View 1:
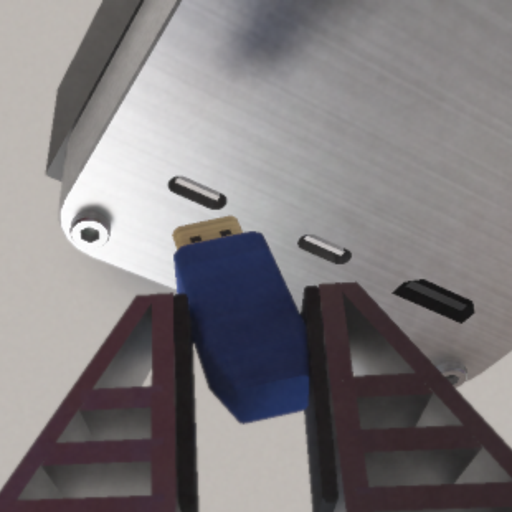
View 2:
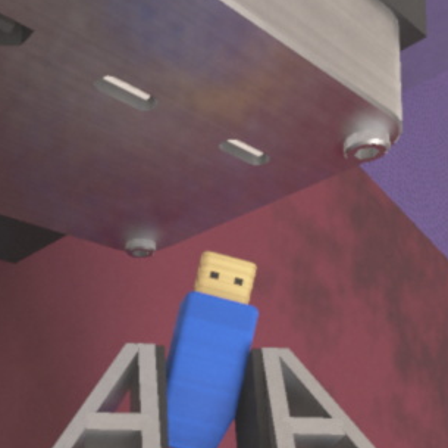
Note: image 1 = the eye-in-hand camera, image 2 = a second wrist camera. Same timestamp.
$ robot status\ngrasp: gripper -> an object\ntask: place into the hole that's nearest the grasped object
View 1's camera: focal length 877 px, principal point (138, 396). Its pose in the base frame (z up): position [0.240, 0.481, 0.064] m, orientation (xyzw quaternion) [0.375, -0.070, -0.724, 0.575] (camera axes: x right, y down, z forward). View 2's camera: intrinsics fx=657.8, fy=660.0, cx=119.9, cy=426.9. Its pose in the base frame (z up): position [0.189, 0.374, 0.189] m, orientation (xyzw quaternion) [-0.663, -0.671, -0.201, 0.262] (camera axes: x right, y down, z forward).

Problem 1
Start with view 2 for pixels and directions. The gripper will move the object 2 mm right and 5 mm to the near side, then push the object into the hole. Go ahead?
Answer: Not yet. Tilt the object's rear end 13 deg right, pivoting on its tip. Turn it 34 deg clockwise, as seen from its rear end. Then make that move, and guide it straight in.
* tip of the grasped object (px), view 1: (204, 227)
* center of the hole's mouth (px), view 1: (197, 193)
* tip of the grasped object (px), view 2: (229, 259)
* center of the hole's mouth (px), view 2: (245, 152)
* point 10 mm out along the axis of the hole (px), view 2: (245, 220)
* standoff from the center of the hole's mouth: 13 mm
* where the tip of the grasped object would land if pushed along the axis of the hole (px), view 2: (229, 171)
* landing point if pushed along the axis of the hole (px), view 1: (202, 158)
